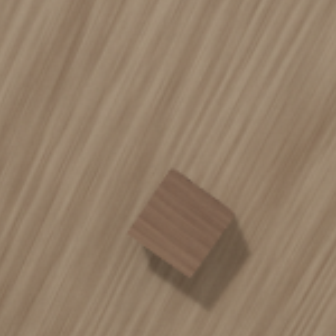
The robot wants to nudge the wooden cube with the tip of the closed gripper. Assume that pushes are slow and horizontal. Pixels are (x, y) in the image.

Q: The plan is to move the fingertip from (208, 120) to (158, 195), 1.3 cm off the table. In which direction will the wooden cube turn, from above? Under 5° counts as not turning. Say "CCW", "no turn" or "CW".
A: CCW
